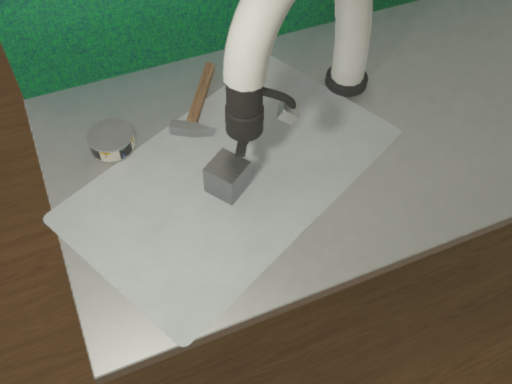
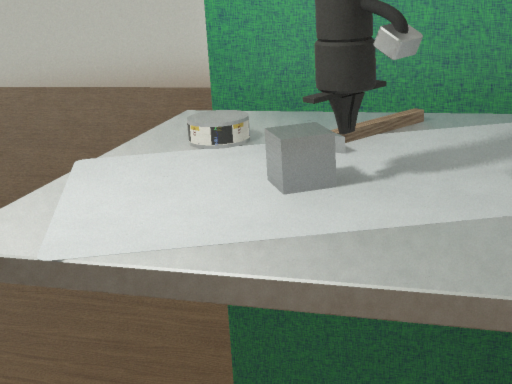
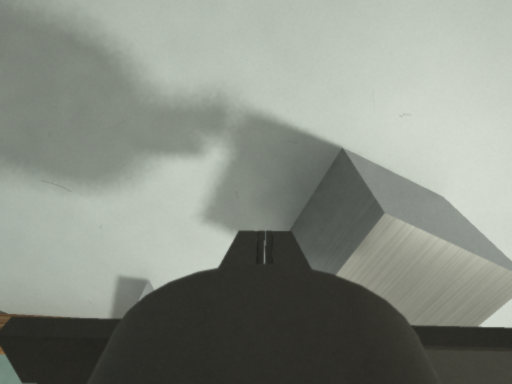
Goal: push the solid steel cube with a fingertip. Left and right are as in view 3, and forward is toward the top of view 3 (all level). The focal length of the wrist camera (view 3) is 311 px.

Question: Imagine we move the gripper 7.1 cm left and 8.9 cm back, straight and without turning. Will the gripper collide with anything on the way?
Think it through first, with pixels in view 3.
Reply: Path of the gripper's tip: (265, 236) to (121, 380)
Height above the table: 5.1 cm to 5.1 cm
Nothing is in the way.
Answer: No.

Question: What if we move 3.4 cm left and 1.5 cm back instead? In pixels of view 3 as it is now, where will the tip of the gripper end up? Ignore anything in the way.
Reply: (177, 266)

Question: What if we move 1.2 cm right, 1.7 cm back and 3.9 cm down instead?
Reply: (289, 219)

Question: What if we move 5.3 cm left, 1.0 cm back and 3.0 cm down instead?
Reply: (152, 213)

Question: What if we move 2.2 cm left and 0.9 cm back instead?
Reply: (207, 255)

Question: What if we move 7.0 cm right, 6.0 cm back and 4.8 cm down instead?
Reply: (384, 274)

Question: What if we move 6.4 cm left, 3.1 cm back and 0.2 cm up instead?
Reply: (107, 297)
